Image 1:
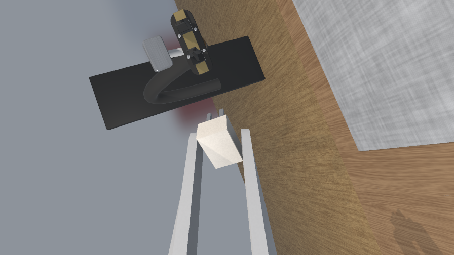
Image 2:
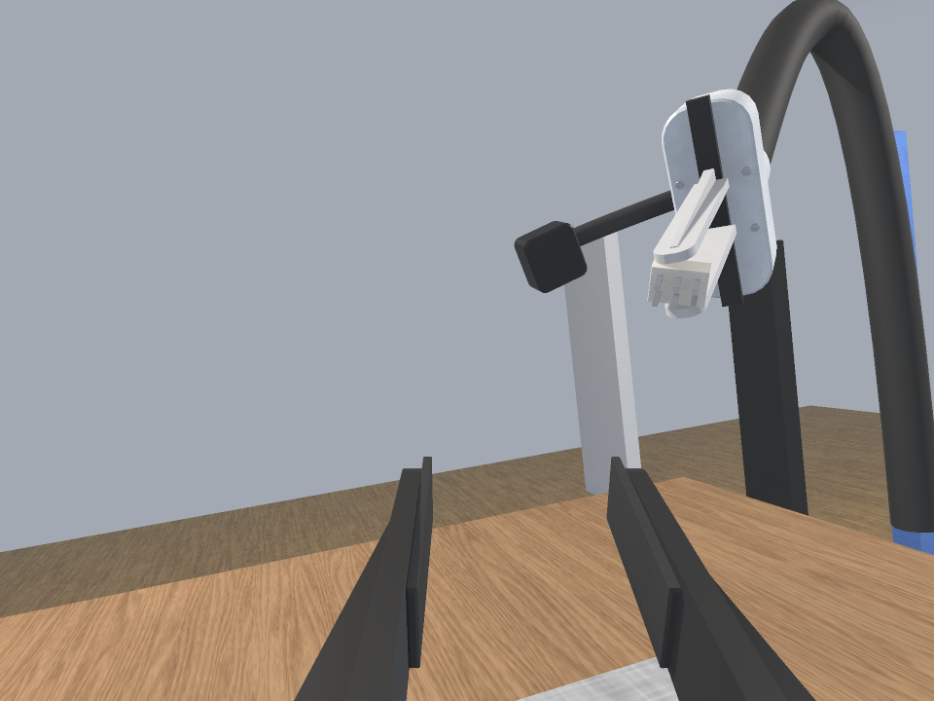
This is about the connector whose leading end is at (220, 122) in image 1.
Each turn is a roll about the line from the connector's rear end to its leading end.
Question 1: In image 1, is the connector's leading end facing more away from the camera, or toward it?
Away
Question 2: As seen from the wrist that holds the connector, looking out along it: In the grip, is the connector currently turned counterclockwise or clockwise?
Counterclockwise
